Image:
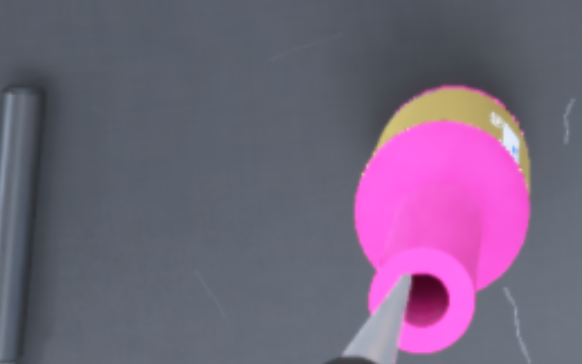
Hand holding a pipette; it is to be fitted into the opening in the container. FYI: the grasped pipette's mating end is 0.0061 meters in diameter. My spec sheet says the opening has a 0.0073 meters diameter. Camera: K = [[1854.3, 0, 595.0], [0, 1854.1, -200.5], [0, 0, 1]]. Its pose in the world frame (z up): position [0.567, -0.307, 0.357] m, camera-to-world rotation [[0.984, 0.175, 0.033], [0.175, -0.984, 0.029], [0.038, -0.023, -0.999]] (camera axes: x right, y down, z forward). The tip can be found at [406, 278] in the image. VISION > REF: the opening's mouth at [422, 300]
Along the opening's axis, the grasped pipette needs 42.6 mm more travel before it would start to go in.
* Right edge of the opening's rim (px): [449, 299]
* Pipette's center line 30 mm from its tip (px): [373, 351]
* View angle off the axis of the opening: 14 deg
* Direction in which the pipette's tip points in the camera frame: [0.00, 0.03, 1.00]
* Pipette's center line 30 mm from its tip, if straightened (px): [385, 352]
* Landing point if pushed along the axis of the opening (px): [426, 203]
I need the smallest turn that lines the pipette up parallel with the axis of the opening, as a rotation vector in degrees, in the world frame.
[0, 2, 0]
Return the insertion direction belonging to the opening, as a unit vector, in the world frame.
[0.00, 0.00, -1.00]
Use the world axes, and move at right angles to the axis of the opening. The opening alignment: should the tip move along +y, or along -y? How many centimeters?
-y, 1.27 cm
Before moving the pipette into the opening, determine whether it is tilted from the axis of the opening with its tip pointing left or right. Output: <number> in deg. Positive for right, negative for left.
2
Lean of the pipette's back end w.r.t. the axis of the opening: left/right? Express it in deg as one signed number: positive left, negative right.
2
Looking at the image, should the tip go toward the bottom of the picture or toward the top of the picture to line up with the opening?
Down
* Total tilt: 2 deg
